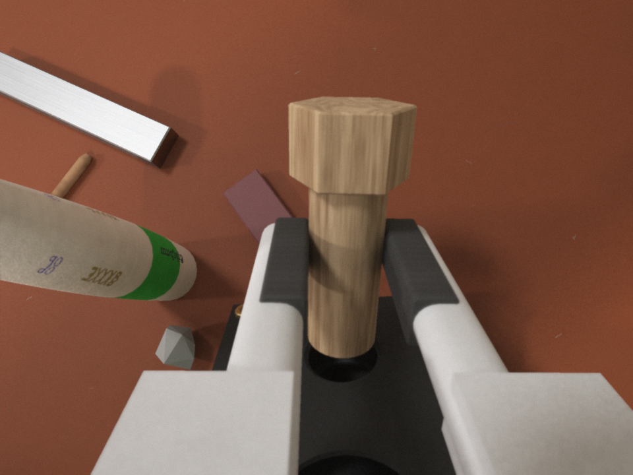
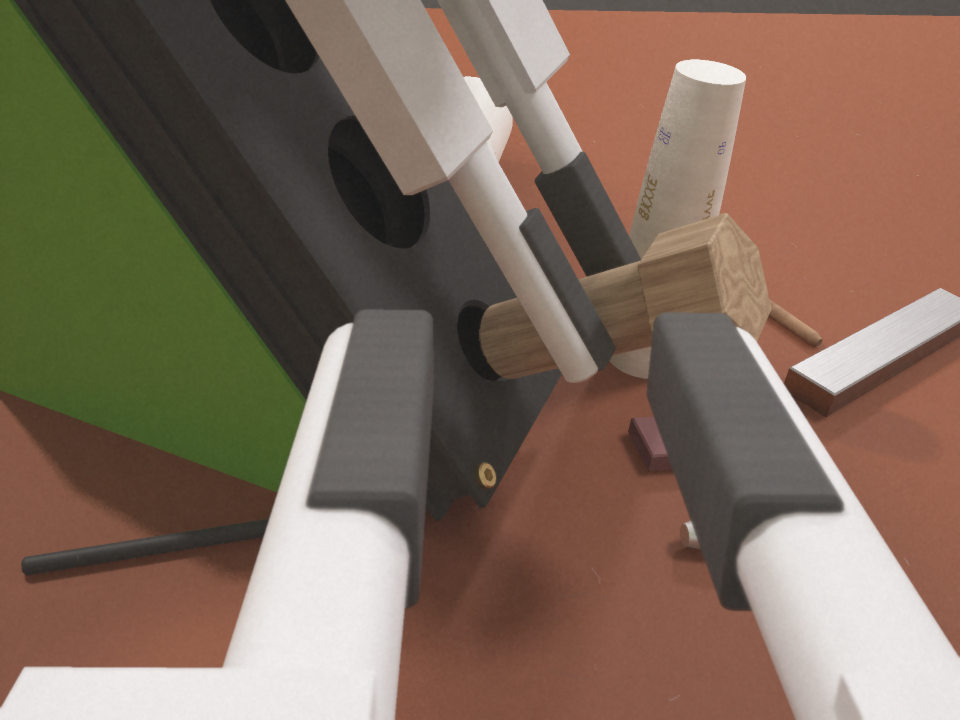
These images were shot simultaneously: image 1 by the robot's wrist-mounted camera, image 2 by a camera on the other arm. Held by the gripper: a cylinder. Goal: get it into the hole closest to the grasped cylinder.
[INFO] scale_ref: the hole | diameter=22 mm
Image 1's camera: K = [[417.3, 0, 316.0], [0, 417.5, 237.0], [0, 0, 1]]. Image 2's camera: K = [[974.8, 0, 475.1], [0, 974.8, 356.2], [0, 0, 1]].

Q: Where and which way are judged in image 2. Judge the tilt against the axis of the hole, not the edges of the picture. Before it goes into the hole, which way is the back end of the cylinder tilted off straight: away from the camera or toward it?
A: The back end is tilted 4° toward the camera.

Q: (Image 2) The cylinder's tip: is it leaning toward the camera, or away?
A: away
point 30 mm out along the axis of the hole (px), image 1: (335, 273)
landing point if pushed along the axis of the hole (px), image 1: (341, 347)

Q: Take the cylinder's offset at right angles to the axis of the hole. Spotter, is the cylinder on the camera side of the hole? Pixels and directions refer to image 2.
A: No

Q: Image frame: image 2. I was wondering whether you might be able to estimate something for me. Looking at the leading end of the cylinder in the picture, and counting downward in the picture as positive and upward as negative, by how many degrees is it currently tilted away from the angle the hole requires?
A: -6°

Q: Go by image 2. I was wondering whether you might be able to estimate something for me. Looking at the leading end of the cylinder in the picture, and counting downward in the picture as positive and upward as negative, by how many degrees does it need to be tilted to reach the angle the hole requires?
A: +6°
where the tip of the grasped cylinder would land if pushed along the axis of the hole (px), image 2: (490, 346)
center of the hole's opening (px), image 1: (342, 352)
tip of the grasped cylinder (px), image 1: (341, 340)
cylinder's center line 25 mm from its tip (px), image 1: (344, 271)
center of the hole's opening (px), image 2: (486, 341)
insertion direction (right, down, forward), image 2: [-0.76, 0.31, 0.56]
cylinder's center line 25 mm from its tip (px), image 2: (574, 322)
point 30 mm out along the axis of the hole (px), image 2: (575, 303)
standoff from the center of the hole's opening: 3 mm
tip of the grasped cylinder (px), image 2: (499, 342)
